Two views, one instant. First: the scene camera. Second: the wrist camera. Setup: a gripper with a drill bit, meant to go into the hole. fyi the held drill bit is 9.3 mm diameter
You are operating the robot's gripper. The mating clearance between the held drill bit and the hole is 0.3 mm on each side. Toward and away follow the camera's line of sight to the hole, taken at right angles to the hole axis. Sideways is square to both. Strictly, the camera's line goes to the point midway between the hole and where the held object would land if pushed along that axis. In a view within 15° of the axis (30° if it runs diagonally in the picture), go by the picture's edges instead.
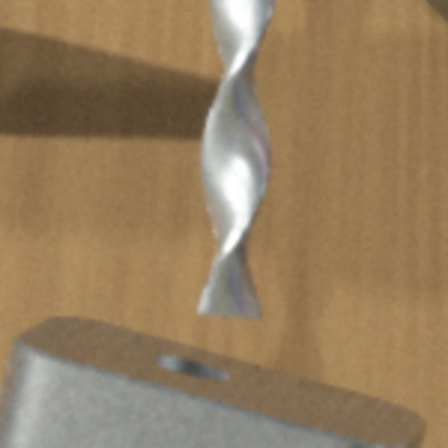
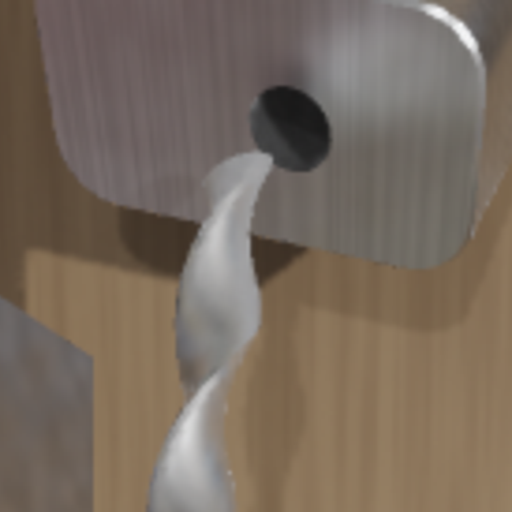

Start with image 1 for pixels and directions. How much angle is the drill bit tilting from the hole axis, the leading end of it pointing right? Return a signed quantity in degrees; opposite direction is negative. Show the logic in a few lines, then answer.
Leading end at (230, 315)
30 mm back along its center line: (238, 85)
If it were straight, that would be at (287, 87)
The difference has a component of 47.4 px left
At about 7.87 px/mm, that's 47.4 / 7.87 = 6.0 mm
Its back end leans asin(6.0 / 30) = 12° that way, so its leading end points right
Answer: 12

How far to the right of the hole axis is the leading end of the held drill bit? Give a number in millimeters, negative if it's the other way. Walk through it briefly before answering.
Leading end at (230, 315), hole at (192, 368)
Gap along the axis ≈ 7.8 mm
Pushed straight in, it lands at (216, 373)
Its miss has a component of 24.5 px right
Scale that way ≈ 7.83 px/mm
Offset = 24.5 / 7.83 = 3.1 mm
Answer: 3.1

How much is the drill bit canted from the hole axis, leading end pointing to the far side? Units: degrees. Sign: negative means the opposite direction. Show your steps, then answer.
If it were straight, the drill bit would be seen about 80° from end-on
It's seen about 98° from end-on
Its back end leans 98 - 80 = 18° to the far side, so its leading end points to the near side
Answer: -18
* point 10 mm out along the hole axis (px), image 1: (210, 293)
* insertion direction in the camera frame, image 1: [-0.24, 0.95, 0.18]
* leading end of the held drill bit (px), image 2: (238, 172)
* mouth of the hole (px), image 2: (290, 130)
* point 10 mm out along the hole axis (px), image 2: (255, 182)
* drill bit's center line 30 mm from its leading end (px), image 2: (204, 415)
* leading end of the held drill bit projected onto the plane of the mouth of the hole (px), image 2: (264, 132)

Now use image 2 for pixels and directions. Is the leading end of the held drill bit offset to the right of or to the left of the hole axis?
left
